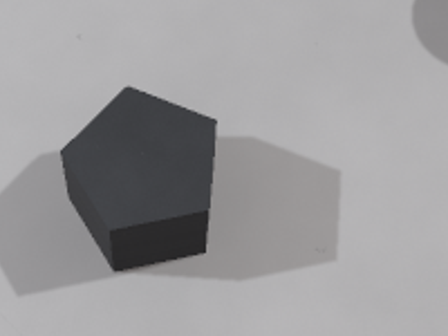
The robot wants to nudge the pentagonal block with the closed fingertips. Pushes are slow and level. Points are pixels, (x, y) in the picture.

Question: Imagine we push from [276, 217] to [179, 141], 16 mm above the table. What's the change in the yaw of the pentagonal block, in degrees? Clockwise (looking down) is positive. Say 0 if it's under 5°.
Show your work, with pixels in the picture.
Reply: In the picture, it goes mostly left.
The center of mass is at [145, 182].
The push's line passes above the center of mass.
Pushing left, above the center of mass, turns it counterclockwise.
Answer: -34
